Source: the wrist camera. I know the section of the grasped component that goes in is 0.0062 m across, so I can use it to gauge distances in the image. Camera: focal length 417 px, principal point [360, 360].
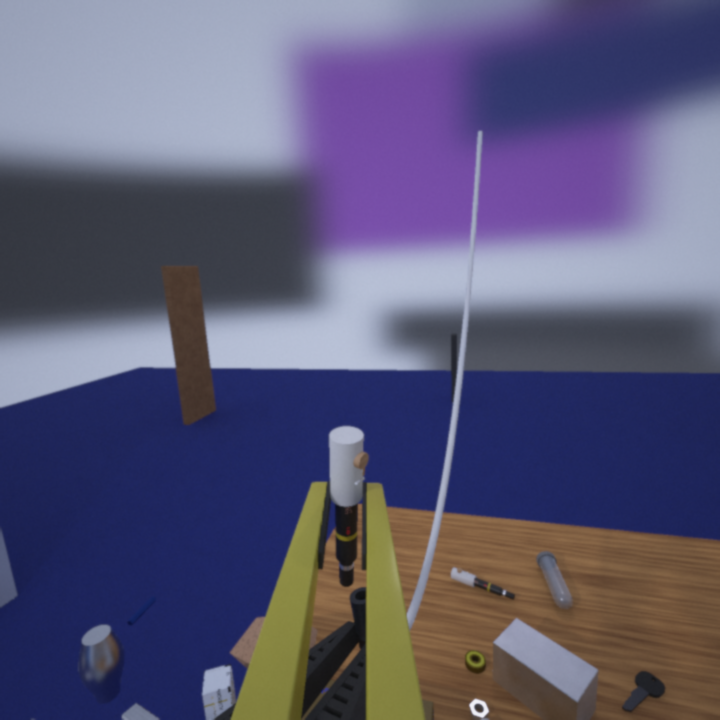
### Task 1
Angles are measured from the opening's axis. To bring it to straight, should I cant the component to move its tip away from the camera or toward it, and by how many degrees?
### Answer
Tip toward the camera, 17°
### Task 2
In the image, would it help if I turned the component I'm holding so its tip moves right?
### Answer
Yes
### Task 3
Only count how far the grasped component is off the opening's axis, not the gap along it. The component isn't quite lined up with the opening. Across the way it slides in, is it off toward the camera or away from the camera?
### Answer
toward
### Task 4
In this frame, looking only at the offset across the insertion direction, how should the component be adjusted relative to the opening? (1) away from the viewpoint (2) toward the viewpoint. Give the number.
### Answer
1
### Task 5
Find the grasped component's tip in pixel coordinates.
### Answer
[346, 581]
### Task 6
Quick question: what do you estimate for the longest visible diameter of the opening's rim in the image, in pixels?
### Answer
15
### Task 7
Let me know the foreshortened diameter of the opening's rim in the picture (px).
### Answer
9
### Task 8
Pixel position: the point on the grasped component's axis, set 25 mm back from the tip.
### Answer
[346, 535]
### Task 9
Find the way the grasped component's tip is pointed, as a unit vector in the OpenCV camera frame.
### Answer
[-0.01, 0.94, 0.35]
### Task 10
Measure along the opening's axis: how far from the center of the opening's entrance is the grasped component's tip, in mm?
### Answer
10.1 mm
